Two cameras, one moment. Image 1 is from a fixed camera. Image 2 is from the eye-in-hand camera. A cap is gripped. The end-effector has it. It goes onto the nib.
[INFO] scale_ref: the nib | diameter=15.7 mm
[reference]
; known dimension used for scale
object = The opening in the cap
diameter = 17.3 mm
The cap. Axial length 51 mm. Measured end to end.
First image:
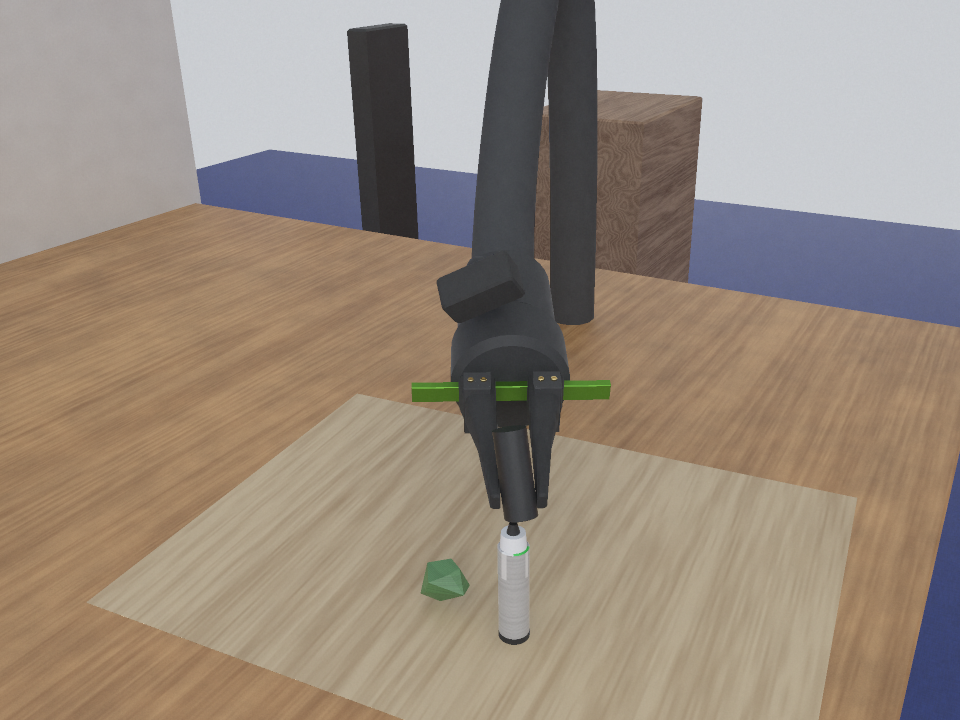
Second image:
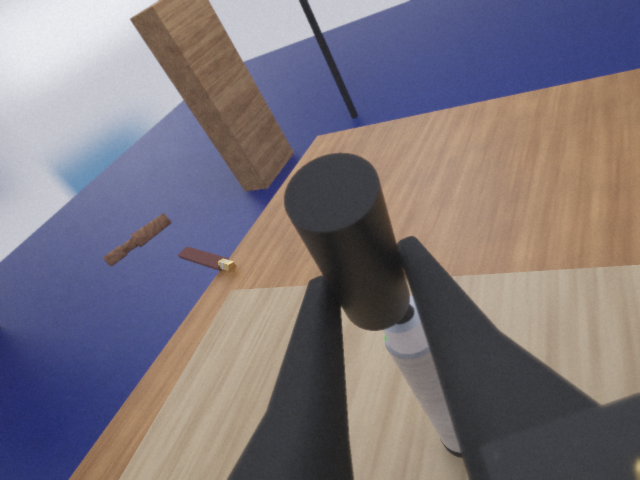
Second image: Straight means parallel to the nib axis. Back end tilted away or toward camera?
toward
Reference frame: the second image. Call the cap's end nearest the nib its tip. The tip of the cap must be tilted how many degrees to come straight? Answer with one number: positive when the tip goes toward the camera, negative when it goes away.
+20°
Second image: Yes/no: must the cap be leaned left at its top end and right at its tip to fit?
yes
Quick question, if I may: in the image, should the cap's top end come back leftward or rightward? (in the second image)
It should come back 3° leftward.
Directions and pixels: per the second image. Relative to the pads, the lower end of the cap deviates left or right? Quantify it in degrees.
Left, 7°
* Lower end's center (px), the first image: (521, 517)
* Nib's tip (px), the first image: (513, 523)
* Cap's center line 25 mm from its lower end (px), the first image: (515, 474)
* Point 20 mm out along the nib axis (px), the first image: (513, 493)
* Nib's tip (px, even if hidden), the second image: (394, 300)
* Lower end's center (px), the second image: (376, 299)
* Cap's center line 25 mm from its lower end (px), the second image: (357, 255)
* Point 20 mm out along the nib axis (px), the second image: (369, 251)
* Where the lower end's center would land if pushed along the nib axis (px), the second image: (380, 306)
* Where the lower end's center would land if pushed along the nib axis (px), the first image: (521, 522)
